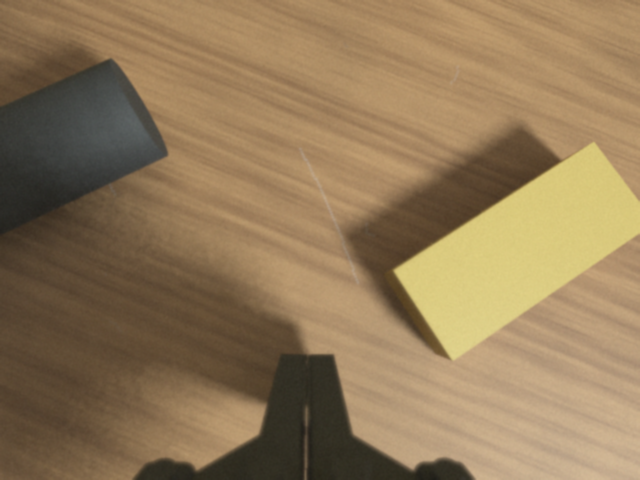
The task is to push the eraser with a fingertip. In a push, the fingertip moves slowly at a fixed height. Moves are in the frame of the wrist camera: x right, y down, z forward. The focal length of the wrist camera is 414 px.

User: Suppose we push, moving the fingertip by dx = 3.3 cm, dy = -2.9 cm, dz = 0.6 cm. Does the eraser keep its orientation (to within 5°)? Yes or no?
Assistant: No
